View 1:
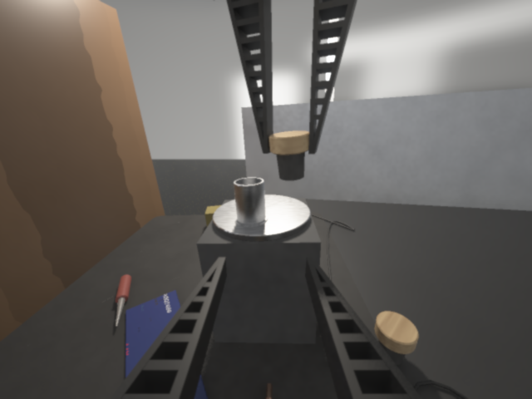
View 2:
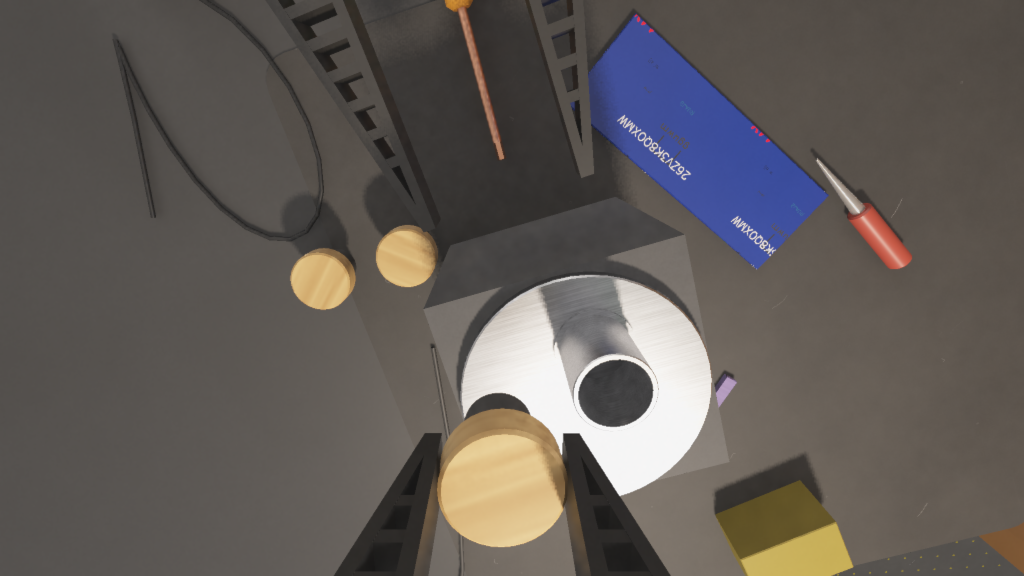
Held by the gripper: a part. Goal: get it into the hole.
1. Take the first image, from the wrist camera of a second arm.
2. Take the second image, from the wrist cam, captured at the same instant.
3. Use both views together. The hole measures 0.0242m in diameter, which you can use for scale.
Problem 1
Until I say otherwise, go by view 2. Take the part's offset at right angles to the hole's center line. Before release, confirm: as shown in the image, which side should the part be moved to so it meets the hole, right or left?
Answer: Right
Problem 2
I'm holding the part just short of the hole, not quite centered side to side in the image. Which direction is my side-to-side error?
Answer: Leftward.
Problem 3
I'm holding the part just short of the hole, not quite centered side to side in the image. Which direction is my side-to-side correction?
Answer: Rightward.
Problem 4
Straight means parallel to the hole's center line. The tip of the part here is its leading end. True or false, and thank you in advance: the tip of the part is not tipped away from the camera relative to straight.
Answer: False
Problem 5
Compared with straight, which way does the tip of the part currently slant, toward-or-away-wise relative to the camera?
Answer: Away from the camera
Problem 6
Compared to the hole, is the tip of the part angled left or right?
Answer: Left.
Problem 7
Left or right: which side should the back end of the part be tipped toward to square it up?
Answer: Left
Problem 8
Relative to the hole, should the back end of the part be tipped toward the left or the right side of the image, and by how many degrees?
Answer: Toward the left side, 3 degrees
